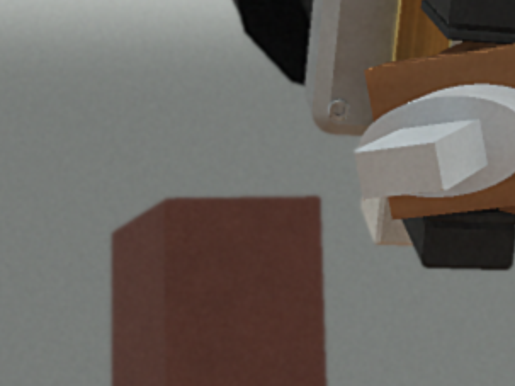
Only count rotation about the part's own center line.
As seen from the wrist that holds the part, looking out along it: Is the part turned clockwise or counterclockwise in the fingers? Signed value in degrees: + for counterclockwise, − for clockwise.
-18
